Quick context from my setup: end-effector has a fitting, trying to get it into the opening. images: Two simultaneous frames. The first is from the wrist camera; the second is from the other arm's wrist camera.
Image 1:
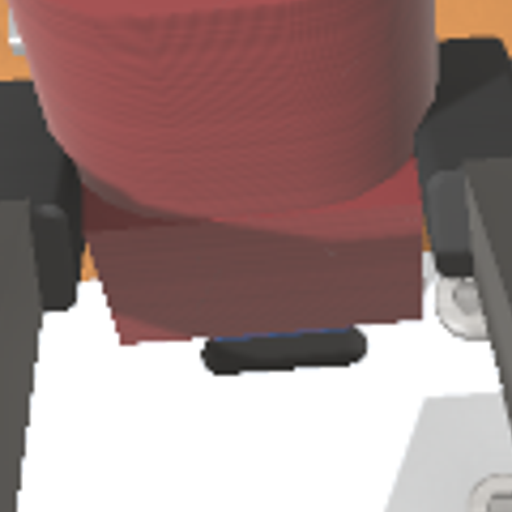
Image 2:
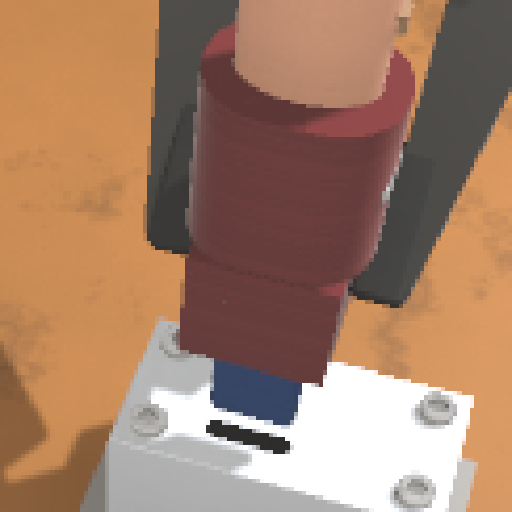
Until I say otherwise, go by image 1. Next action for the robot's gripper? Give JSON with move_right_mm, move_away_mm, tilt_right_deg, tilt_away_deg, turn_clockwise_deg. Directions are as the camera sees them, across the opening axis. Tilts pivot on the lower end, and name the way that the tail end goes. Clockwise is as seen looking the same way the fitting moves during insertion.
{"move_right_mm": 0.0, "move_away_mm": 0.0, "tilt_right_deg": 0, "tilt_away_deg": 0, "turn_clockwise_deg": 0}
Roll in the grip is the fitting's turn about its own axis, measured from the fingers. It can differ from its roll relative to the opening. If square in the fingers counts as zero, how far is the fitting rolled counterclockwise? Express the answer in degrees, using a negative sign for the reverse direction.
0
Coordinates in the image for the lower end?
(279, 316)
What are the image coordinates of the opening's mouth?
(284, 350)
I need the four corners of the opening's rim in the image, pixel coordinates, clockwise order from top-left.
(200, 336), (364, 323), (369, 364), (203, 377)
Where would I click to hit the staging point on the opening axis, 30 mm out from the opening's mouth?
(260, 198)
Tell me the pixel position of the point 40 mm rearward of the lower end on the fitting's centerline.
(240, 88)
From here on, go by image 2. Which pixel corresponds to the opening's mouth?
(248, 437)
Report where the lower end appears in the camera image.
(252, 410)
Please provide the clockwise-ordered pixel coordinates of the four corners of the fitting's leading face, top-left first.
(215, 392), (295, 413), (290, 428), (209, 407)
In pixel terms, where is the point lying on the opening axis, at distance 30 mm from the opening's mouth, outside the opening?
(267, 318)
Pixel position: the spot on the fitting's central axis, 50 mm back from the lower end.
(290, 182)
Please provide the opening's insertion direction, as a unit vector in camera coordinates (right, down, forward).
[-0.02, 0.53, 0.85]
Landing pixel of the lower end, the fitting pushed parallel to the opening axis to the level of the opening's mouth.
(248, 437)
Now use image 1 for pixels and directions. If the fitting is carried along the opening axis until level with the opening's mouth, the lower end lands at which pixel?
(284, 350)
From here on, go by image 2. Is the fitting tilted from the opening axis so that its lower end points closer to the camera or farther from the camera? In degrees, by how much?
0°
